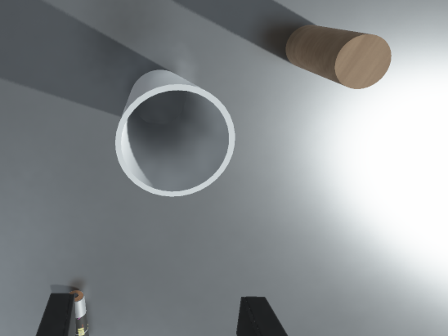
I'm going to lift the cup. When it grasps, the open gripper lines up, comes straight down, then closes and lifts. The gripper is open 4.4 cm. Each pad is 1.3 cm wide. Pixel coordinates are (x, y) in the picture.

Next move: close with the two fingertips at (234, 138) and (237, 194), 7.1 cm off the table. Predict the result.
The fingers miss it, and close on air.
